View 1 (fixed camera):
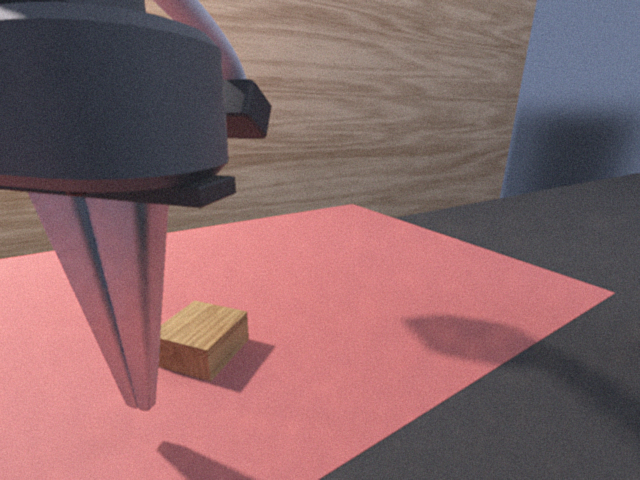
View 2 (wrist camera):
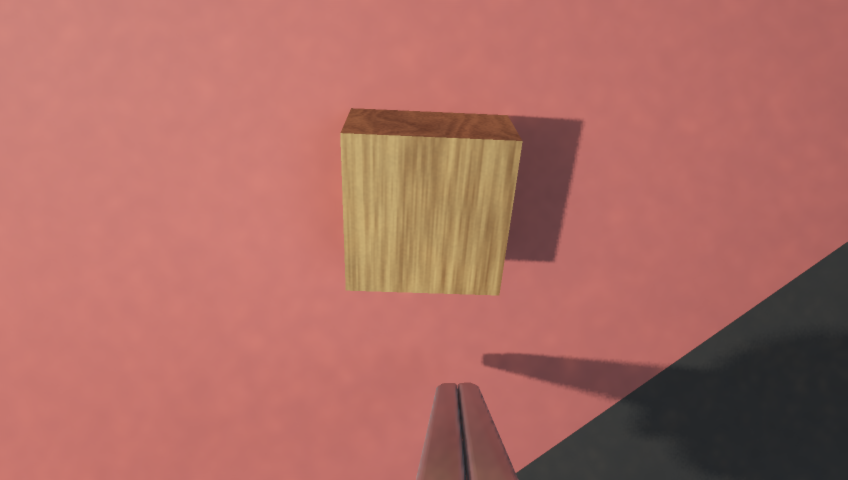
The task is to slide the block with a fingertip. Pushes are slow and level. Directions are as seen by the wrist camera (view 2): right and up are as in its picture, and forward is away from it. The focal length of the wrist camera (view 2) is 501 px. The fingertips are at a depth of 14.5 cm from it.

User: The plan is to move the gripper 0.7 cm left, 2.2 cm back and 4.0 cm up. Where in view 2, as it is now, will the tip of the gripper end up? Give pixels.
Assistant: [435, 252]

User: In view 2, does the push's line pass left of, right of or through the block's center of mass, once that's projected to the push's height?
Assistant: Through it

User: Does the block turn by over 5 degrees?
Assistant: No.
